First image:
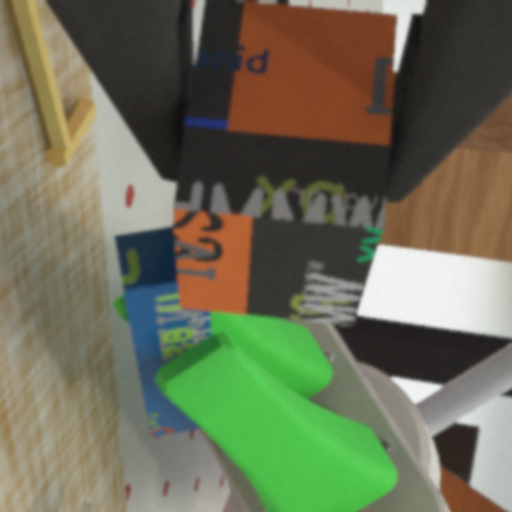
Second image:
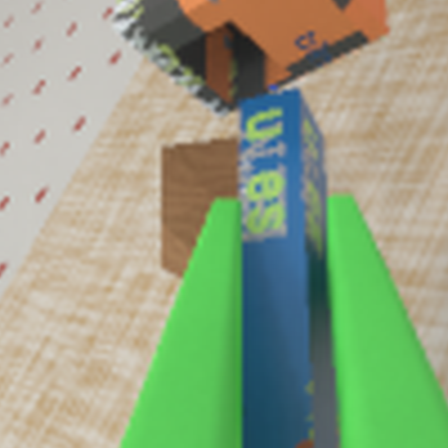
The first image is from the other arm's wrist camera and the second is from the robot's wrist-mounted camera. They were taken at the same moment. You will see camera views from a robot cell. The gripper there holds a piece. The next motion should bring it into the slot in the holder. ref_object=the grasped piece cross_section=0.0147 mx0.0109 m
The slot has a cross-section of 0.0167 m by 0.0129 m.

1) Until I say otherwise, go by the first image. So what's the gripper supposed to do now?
Roll the piece 17° counterclockwise, as seen from its back end. Shift the piece 17 mm right and 1 mm closer to the camera. Then guide it straight in.
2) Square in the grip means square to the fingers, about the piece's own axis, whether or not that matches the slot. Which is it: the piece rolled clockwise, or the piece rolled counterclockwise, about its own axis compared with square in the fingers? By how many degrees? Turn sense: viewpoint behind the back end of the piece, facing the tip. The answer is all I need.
counterclockwise, 18°
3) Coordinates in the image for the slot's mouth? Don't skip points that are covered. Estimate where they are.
[260, 258]
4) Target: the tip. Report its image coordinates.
[161, 255]
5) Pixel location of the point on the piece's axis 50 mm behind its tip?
[173, 374]
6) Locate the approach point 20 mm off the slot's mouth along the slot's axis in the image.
[255, 313]
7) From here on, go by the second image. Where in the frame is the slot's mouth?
[231, 64]
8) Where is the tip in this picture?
[282, 118]
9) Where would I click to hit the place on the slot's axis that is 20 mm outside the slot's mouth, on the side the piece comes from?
[231, 156]
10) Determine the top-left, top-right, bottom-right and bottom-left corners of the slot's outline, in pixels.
[169, 52], [230, 19], [290, 75], [231, 105]
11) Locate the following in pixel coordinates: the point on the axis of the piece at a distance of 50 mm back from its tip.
[290, 365]
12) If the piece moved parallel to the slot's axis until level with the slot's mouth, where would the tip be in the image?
[282, 118]
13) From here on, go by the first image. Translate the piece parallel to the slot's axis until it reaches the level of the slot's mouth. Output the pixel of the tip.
[161, 255]
